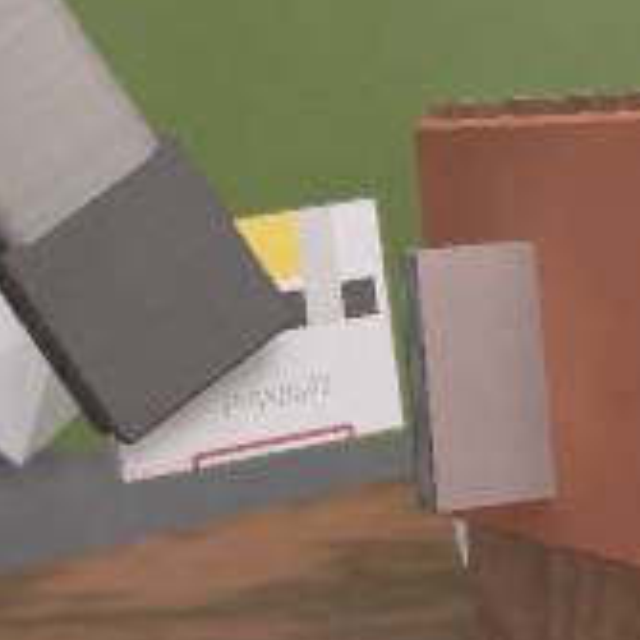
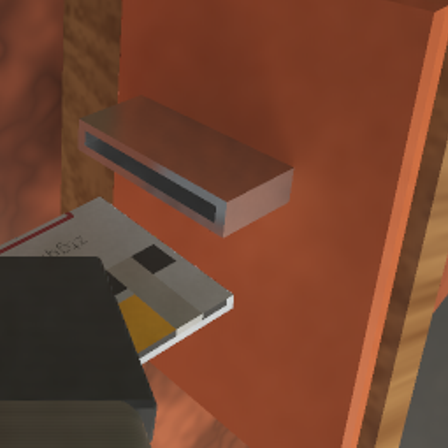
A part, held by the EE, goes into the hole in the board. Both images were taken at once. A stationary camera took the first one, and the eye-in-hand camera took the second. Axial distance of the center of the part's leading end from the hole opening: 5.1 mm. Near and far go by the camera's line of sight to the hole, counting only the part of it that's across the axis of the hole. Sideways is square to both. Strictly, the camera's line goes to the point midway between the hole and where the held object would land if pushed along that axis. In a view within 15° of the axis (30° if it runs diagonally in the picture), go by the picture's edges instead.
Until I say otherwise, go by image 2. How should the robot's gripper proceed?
Swing the part's tail end 6 degrees to the near side, pivoting on its leading end. Move the part 9.6 mm toward the top of the picture and 1.7 mm to the far side. Then push it straight in.
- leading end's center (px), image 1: (385, 311)
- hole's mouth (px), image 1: (417, 381)
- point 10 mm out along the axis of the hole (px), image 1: (331, 391)
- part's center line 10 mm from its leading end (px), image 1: (300, 327)
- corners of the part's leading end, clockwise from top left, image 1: (366, 198), (375, 198), (405, 425), (396, 424)
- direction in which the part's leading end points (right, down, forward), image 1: [0.89, -0.09, 0.44]
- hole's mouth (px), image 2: (143, 172)
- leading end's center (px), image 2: (161, 246)
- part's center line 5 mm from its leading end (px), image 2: (132, 261)
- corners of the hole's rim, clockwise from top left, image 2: (85, 130), (216, 206), (214, 223), (84, 145)
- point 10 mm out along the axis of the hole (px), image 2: (92, 196)
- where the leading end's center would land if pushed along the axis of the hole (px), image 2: (187, 232)
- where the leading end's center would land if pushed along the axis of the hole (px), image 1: (430, 306)
